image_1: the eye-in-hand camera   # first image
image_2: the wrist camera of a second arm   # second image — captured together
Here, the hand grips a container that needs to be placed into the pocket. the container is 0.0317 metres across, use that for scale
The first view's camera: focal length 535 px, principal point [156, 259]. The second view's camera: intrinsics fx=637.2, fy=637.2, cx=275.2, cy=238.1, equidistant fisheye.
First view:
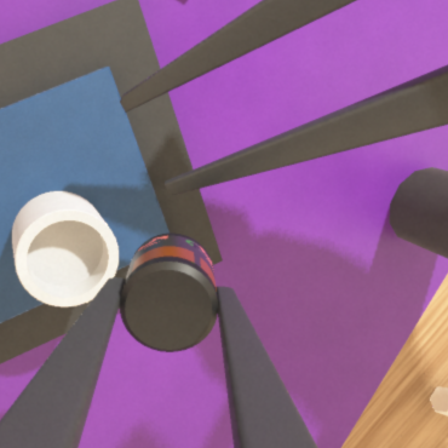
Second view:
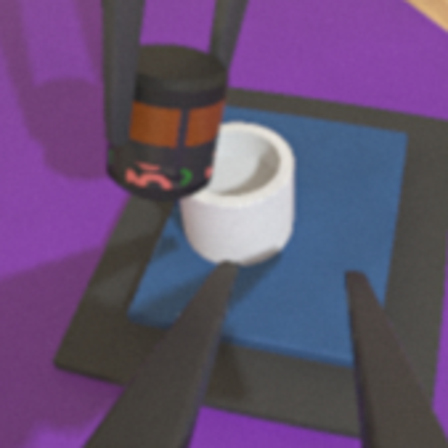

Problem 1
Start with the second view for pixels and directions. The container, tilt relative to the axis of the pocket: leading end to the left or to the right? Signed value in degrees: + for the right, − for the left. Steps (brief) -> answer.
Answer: Leading end at [158, 175]
30 mm back along its center line: [170, 81]
If it were straight, that would be at [142, 95]
The difference has a component of 27.6 px to the right
At about 3.73 px/mm, that's 27.6 / 3.73 = 7.4 mm
Its back end leans asin(7.4 / 30) = 14° that way, so its leading end points to the left
Final answer: -14
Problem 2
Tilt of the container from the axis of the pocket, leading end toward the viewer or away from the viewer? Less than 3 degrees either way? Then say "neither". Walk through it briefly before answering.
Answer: If it were straight, the container would be seen about 46° from end-on
It's seen about 59° from end-on
Its back end leans 59 - 46 = 13° away from the viewer, so its leading end points toward the viewer
Final answer: toward
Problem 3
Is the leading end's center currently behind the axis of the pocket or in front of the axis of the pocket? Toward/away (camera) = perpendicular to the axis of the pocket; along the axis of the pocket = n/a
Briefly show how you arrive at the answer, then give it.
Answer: The second view: leading end at [158, 175], pocket at [233, 161]
The first view: leading end at [171, 271], pocket at [68, 259]
Let g be the gap along the axis, d the offset away from the second view's camera, and s the offset to the right in the second view
s ≈ -24.5 mm
In the second view it looks -2.0 mm out along the axis: 0.72 g + 0.7 d + 0.05 s = -2.0
In the first view it looks 34.2 mm across the axis (right is positive): -0.9 d - 0.44 s = 34.2
Solving: g = 24.2 mm, d = -26.0 mm
Final answer: in front
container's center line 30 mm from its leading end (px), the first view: [169, 303]
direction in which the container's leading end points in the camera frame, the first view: [0.05, -0.32, 0.95]
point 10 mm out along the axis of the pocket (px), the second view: [232, 140]
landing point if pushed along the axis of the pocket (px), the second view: [169, 228]
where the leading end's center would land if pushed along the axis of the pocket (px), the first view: [153, 251]
